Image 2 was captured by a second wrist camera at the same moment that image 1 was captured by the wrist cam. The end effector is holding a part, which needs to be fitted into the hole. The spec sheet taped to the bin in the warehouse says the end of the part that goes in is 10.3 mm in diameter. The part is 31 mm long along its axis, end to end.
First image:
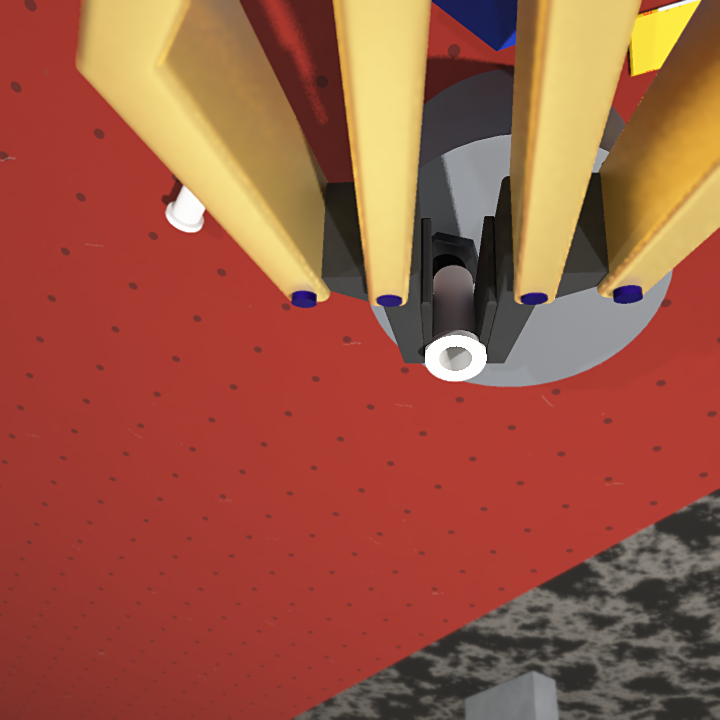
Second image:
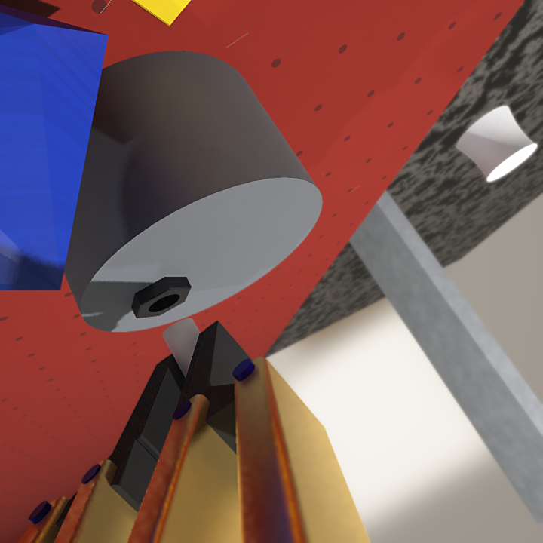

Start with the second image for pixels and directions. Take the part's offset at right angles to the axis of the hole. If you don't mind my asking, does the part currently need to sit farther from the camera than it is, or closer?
farther
